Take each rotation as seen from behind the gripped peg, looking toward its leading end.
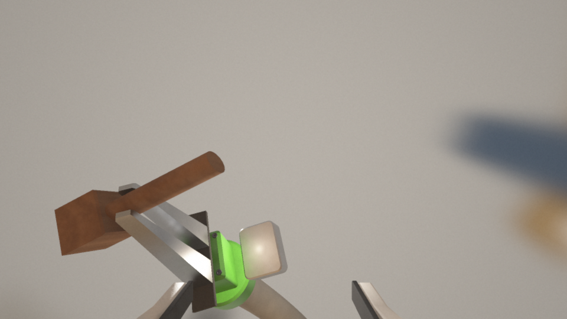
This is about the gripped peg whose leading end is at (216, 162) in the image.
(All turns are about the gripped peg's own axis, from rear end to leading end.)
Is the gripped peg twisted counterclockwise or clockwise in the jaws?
clockwise
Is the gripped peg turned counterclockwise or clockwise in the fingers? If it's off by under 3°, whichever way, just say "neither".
clockwise
